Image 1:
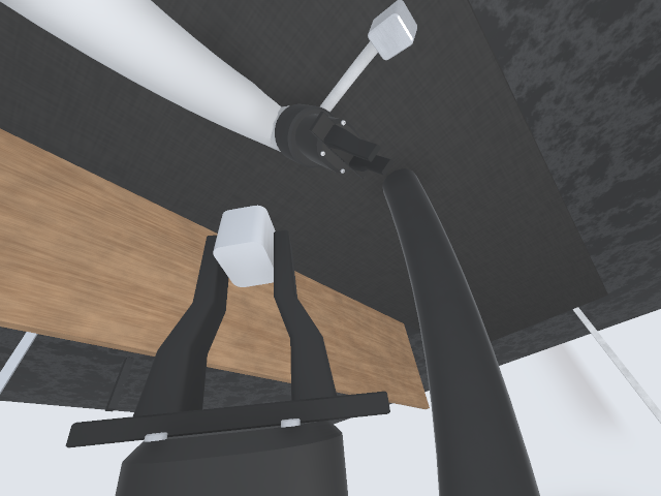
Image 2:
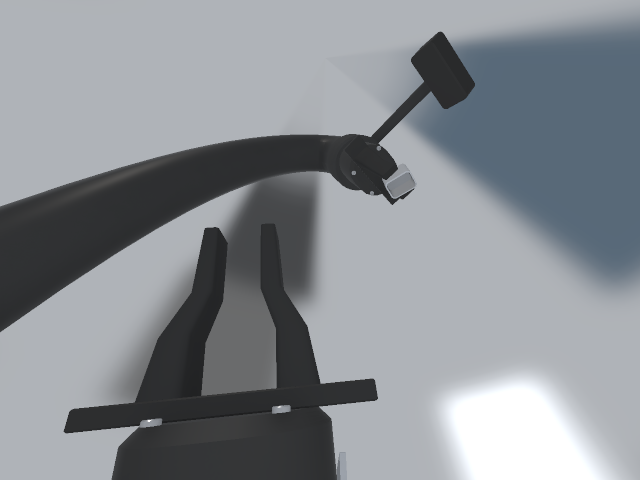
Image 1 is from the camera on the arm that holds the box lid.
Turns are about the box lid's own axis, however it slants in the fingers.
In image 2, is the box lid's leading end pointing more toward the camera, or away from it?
toward

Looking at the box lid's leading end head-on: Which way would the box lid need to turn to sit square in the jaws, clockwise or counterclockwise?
counterclockwise

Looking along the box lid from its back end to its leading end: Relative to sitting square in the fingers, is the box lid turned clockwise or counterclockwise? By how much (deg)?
8° counterclockwise

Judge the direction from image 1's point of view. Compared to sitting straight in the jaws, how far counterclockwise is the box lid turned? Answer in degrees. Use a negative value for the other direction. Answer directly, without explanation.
8
